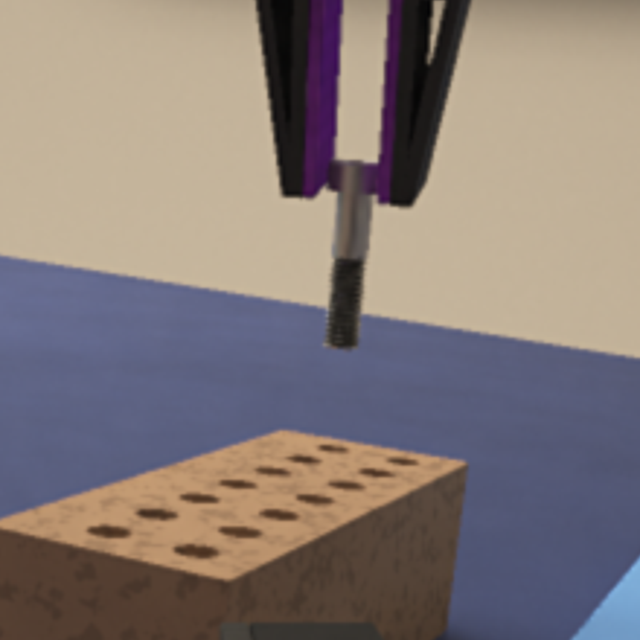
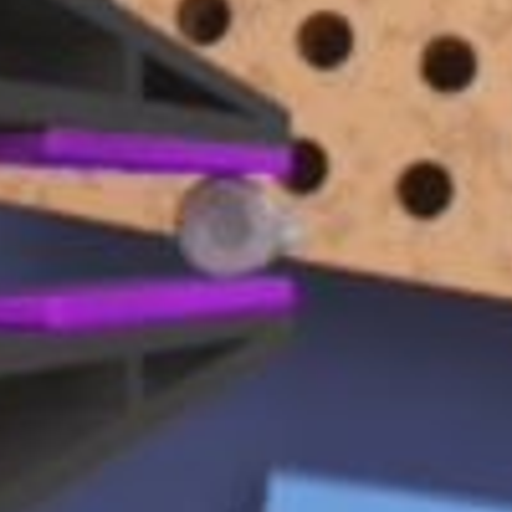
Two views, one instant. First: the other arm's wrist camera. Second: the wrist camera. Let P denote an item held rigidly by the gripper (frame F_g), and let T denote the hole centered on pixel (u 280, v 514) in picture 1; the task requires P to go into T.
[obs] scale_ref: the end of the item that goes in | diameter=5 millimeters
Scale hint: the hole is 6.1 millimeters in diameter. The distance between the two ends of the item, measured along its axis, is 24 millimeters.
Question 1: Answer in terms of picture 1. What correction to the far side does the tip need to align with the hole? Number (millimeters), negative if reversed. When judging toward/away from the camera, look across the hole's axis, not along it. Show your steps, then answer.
Tip at (340, 346), hole at (280, 514)
Gap along the axis ≈ 24.3 mm
Pushed straight in, it lands at (322, 520)
Its miss has a component of 1.6 px to the near side
Scale that way ≈ 1.72 px/mm
Offset = 1.6 / 1.72 = 0.9 mm
Final answer: 0.9
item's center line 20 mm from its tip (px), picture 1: (355, 195)
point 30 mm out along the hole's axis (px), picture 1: (301, 299)
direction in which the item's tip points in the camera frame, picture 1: [-0.06, 0.96, 0.26]
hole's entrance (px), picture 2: (300, 166)
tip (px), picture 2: (274, 227)
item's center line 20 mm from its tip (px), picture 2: (234, 226)
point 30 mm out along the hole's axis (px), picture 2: (263, 154)
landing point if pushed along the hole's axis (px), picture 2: (302, 227)
